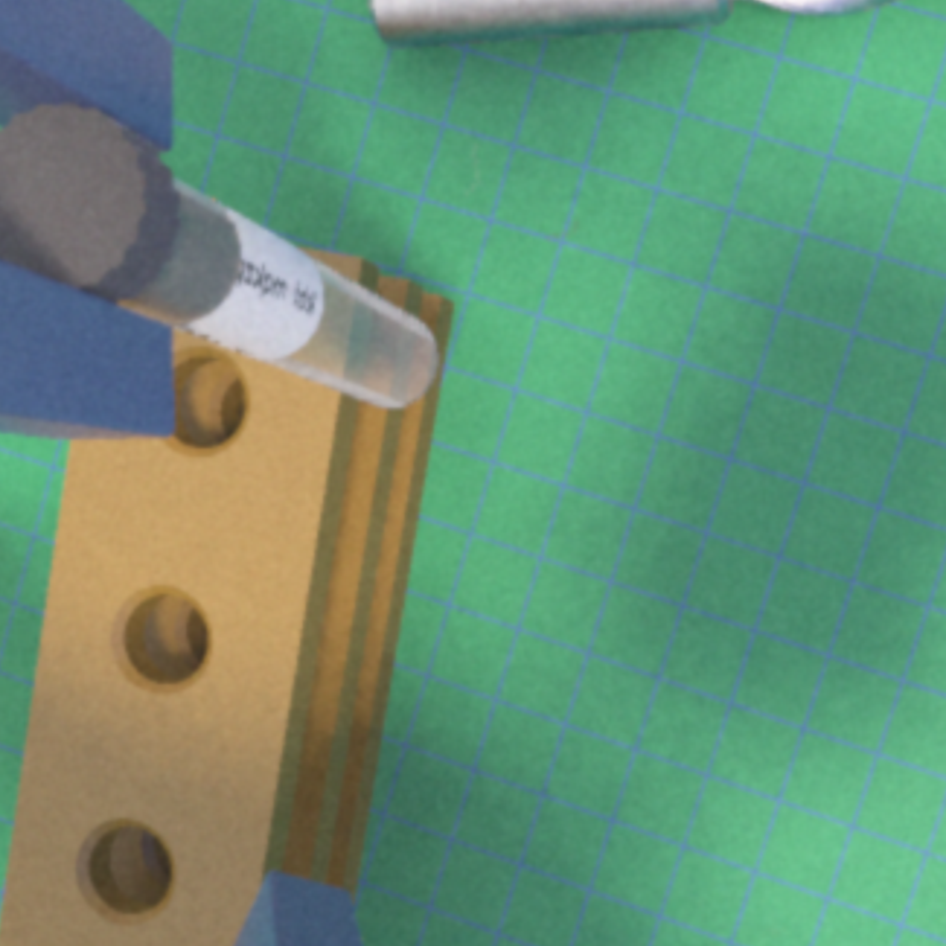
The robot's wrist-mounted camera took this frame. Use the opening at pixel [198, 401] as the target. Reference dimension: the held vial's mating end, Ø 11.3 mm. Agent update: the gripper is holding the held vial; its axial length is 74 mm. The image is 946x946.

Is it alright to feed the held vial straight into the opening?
No. Tilt the held vial's rear end 3 degrees down in the image, pivoting on its tip. Move the held vial 10.3 mm down in the image and 29.2 mm away from the camera. Then push it straight in.
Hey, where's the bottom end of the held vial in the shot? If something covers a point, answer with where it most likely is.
[394, 361]
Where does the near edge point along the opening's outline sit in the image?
[240, 412]
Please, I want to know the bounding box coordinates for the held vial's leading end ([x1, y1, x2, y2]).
[353, 318, 435, 404]
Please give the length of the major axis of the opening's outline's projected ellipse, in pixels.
93 px
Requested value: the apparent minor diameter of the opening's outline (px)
86 px
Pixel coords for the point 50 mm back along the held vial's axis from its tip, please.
[204, 269]
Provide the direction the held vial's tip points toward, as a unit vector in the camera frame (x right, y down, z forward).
[0.17, 0.00, 0.98]
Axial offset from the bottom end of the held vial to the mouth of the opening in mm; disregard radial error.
12.8 mm
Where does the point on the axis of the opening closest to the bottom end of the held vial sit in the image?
[150, 393]
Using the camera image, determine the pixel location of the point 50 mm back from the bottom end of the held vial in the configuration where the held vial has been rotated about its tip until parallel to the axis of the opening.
[205, 301]
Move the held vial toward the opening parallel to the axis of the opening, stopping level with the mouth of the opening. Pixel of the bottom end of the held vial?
[428, 372]
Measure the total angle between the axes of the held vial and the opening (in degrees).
3 degrees
